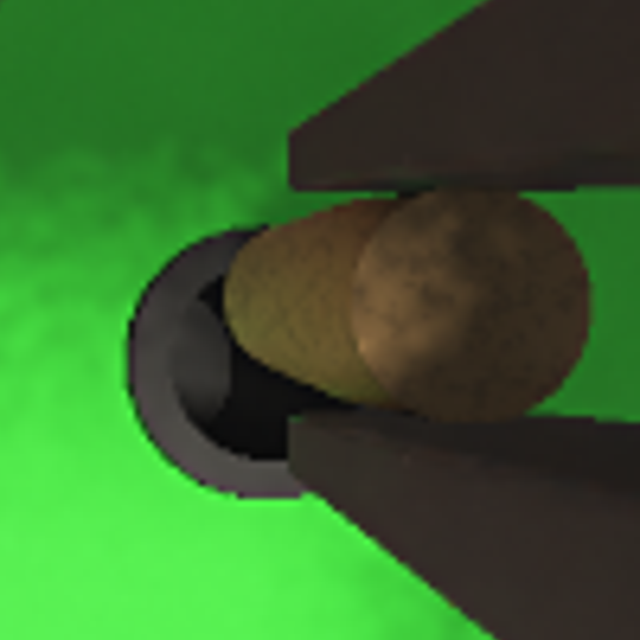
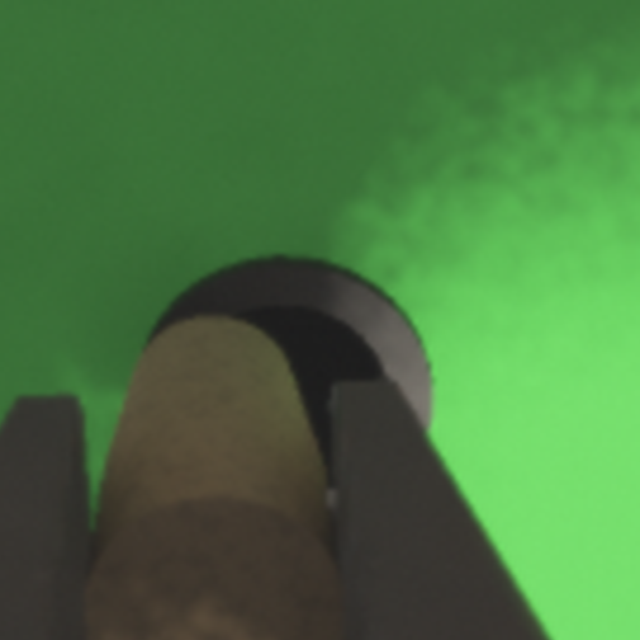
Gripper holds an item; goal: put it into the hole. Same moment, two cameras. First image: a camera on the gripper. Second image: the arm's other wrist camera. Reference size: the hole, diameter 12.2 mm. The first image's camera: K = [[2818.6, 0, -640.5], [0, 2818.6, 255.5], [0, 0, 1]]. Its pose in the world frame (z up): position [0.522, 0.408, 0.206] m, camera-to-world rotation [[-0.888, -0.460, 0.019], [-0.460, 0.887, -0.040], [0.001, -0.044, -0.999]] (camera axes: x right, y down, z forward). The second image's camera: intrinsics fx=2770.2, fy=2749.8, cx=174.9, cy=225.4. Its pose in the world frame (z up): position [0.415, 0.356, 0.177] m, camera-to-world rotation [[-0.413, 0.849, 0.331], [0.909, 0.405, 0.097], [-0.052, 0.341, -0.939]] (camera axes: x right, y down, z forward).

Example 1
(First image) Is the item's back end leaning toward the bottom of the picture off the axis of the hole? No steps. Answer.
Yes

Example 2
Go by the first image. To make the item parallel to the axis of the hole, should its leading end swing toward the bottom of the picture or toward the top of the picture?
Down

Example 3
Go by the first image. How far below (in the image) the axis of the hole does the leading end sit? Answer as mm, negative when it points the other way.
-4

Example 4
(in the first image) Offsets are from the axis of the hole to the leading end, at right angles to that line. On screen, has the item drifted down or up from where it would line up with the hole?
Up

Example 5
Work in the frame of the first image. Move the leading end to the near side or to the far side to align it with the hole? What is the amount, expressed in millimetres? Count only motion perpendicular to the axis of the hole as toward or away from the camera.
Near side, 2 mm

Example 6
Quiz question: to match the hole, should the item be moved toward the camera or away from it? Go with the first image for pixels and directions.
Toward it
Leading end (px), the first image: (299, 297)
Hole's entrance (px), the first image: (268, 362)
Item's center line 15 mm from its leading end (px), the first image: (388, 301)
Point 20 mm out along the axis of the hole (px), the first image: (386, 360)
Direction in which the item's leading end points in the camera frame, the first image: [0.00, 0.00, 1.00]
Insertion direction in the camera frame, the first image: [0.00, 0.04, 1.00]
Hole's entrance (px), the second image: (284, 403)
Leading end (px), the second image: (212, 391)
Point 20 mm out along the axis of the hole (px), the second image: (278, 562)
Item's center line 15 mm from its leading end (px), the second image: (213, 507)
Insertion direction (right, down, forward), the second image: [0.05, -0.34, 0.94]
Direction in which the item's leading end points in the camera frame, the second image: [0.01, -0.34, 0.94]
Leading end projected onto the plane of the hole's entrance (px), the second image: (213, 381)
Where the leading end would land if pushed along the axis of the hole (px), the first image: (291, 298)

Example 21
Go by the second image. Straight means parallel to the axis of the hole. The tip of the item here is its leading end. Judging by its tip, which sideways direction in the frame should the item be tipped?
Right

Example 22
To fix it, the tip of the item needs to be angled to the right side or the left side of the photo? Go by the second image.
It needs to be angled to the right side.

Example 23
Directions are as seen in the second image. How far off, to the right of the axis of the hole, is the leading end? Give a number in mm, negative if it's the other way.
-4
